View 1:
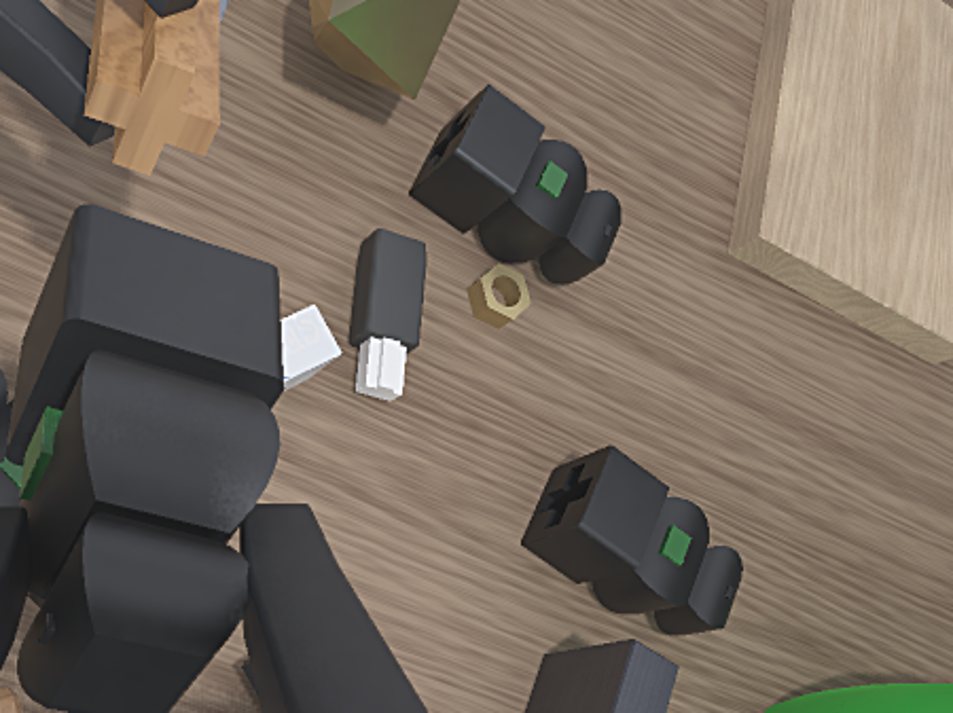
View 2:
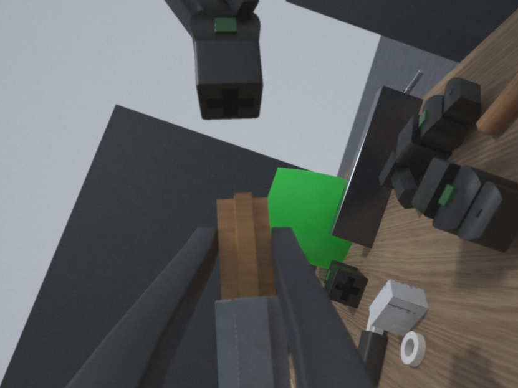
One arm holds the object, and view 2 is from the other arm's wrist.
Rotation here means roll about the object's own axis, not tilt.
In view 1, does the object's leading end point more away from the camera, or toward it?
away
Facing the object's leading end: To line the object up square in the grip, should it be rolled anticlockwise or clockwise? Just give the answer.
clockwise
